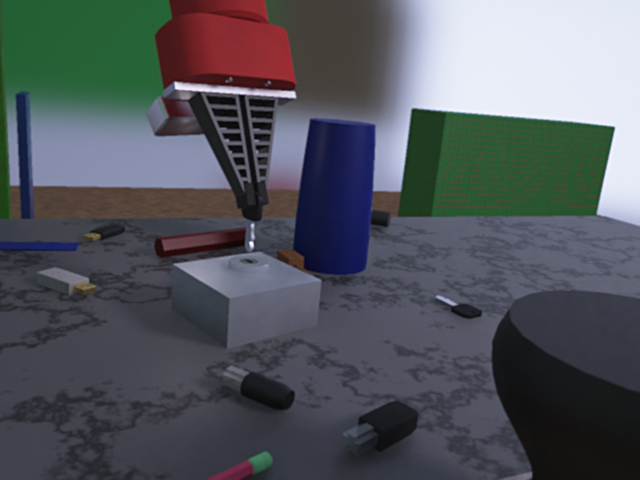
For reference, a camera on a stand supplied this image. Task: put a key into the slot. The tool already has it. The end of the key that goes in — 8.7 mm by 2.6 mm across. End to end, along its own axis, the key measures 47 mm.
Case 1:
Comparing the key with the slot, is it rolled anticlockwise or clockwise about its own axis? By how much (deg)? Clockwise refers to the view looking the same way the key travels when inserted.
Unclear from this view: somewhere between 19° clockwise and 23° anticlockwise. A closer look or another angle would help.
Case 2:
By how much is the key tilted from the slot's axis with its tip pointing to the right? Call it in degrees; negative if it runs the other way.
0
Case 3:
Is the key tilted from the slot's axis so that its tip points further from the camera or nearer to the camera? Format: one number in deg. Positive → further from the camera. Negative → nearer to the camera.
0
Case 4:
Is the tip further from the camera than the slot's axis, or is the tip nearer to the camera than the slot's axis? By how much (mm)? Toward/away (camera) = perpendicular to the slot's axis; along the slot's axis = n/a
Hard to tell from this view: probably between 2.0 mm nearer and 10.0 mm further. A closer look or another angle would help.
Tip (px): [249, 250]
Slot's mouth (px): [248, 261]
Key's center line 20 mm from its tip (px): [250, 225]
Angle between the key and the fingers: 23°
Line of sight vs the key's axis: 73°
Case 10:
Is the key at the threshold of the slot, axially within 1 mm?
No
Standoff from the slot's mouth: 8.3 mm
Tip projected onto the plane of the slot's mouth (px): [248, 261]
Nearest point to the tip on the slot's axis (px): [249, 250]
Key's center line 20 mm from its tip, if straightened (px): [250, 225]
